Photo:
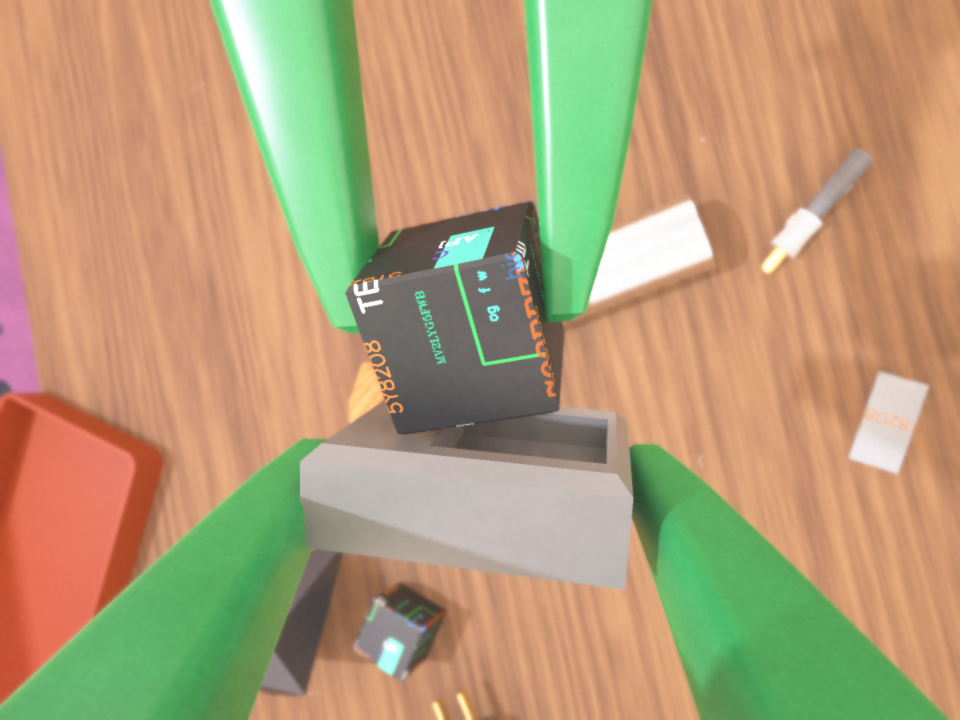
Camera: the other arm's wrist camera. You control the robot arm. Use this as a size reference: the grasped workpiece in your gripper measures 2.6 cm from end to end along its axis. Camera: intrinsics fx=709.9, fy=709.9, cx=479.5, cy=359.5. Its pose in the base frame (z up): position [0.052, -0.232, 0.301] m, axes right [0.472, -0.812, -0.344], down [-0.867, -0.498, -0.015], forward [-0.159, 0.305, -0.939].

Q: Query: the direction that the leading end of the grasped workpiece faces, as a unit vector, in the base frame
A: [-0.70, -0.50, -0.51]

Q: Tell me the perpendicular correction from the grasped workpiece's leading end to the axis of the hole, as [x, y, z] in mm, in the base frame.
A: [3.0, -7.0, 0.8]

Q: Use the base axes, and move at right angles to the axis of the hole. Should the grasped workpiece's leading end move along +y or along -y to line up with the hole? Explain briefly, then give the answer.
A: Move right ≈ 7.0 mm, along [0.43, -0.85, -0.30]
Move farther from the camera ≈ -3.1 mm, along [0.02, 0.34, -0.94]
y: 7.0 × -0.85 + -3.1 × 0.34 = -7.0 mm
=> -y

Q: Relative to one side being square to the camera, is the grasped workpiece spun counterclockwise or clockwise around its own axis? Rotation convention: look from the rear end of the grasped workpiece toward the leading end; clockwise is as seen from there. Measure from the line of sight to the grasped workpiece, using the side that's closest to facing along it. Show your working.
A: Across its leading end, its midline runs from (420, 394) to (558, 372)
Square to the camera, that would run from (418, 403) to (557, 363)
So it's rolled about 15° clockwise
=> Clockwise

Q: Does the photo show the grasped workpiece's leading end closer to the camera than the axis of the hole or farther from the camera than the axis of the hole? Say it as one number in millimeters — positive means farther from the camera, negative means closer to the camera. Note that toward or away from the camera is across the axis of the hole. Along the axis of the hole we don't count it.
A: 3.1

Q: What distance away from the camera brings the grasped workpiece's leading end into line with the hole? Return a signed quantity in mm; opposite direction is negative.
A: -3.1

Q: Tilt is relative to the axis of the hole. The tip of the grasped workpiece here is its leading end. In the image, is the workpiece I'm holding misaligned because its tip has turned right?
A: Yes

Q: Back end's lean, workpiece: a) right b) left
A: b

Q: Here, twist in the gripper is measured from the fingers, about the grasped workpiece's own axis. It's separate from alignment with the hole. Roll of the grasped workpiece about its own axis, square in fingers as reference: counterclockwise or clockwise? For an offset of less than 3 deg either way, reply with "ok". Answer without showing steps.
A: ok

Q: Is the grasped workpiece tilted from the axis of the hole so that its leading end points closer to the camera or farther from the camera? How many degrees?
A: Farther, 18 deg
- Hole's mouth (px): (526, 431)
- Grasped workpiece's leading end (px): (487, 383)
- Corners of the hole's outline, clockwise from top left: (464, 406), (607, 419), (606, 464), (429, 445)
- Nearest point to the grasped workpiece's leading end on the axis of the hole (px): (529, 389)
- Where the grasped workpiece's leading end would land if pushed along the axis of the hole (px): (485, 424)
